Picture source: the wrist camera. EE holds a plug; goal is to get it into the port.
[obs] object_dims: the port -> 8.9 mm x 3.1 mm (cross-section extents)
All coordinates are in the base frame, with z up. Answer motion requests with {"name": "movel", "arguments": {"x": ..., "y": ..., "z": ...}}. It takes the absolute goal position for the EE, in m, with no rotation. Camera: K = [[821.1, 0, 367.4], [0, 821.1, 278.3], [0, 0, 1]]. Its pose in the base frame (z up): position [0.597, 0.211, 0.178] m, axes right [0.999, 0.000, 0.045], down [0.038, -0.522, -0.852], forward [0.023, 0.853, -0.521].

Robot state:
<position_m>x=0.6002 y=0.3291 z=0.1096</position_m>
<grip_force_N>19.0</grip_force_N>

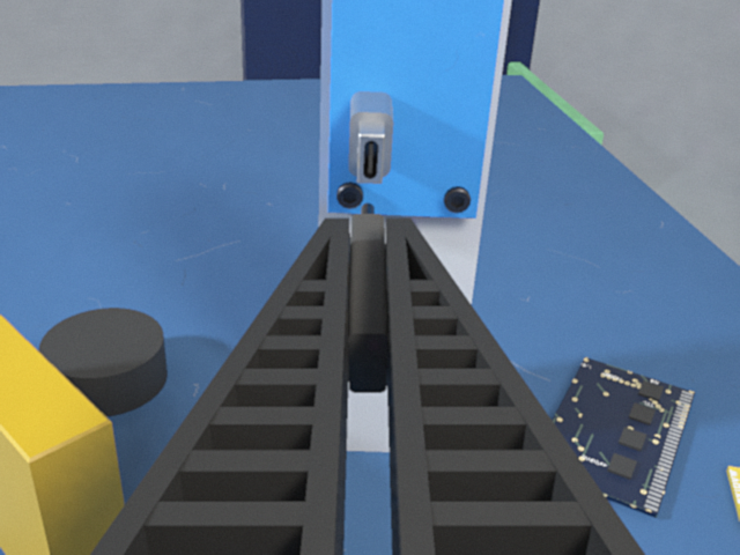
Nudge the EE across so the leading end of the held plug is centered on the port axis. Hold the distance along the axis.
{"name": "movel", "arguments": {"x": 0.6008, "y": 0.3291, "z": 0.1105}}
